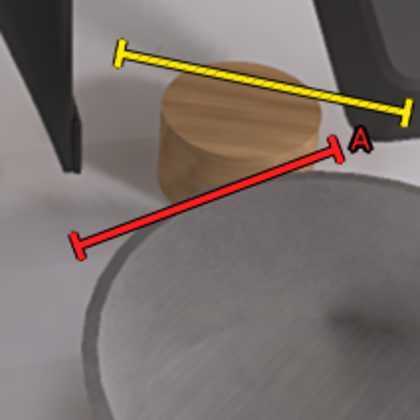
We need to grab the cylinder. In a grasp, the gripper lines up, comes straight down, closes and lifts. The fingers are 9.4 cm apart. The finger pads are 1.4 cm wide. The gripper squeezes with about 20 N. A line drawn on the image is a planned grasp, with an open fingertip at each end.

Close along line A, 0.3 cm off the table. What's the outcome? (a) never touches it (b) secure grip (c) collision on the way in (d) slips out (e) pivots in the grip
b
